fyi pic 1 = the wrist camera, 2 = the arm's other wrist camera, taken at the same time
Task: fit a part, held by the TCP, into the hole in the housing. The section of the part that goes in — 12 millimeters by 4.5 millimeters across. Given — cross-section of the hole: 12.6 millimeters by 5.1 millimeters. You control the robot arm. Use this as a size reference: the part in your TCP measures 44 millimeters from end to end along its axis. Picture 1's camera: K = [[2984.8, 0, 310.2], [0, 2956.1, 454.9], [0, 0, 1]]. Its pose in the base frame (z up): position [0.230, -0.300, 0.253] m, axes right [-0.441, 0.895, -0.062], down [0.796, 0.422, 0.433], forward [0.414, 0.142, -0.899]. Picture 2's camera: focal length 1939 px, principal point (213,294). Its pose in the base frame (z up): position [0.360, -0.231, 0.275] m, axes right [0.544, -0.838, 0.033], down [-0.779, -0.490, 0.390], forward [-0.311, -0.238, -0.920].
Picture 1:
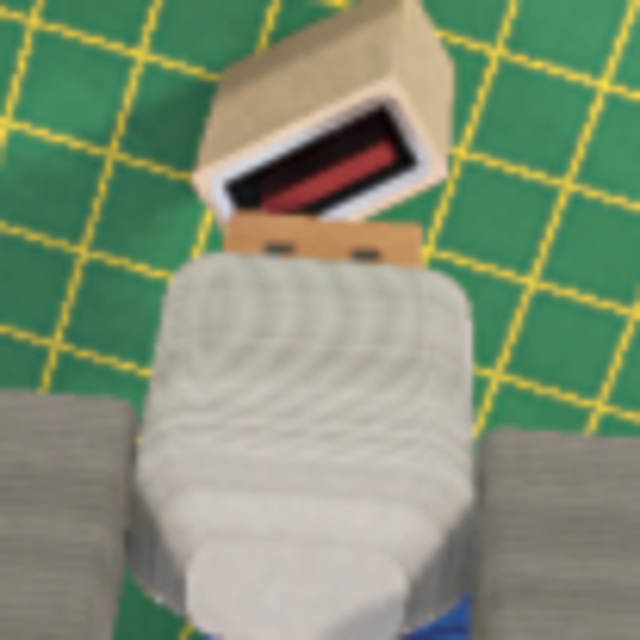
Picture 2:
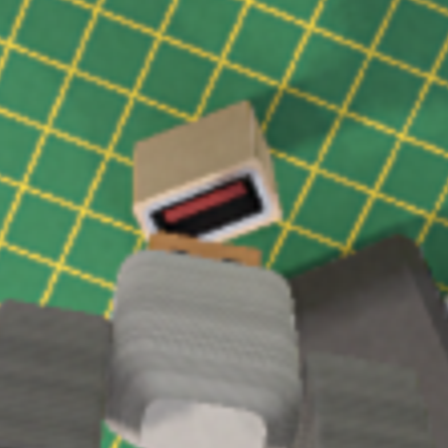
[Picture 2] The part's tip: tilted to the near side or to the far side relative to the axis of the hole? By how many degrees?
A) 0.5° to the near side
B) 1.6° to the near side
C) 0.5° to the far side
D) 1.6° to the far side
D
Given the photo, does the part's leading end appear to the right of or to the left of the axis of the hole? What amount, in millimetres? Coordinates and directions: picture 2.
1.1 mm left
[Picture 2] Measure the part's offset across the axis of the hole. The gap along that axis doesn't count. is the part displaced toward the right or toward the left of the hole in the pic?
toward the left
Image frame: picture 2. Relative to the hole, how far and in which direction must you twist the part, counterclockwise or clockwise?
Twist it 32.5° counterclockwise.
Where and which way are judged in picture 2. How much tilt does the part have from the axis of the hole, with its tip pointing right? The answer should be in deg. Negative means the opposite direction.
1.3
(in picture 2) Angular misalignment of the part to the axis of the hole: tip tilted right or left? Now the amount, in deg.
1.3° right
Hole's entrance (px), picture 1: (319,175)
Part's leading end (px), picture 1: (323,249)
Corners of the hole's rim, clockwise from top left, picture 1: (218,183), (385,102), (421,167), (255,246)
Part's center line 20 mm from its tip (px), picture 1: (312,387)
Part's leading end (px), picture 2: (201,258)
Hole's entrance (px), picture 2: (207,211)
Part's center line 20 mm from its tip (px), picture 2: (202,329)
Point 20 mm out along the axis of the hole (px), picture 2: (213,278)
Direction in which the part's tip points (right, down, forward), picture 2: [-0.01, -0.37, 0.93]
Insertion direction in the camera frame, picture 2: [-0.03, -0.39, 0.92]
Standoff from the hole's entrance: 14.0 mm
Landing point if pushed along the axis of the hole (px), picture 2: (198,212)
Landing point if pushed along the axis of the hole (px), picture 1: (335,172)
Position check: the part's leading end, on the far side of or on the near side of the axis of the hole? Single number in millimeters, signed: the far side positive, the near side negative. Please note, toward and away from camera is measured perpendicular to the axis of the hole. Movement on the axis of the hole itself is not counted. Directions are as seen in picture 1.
-0.4
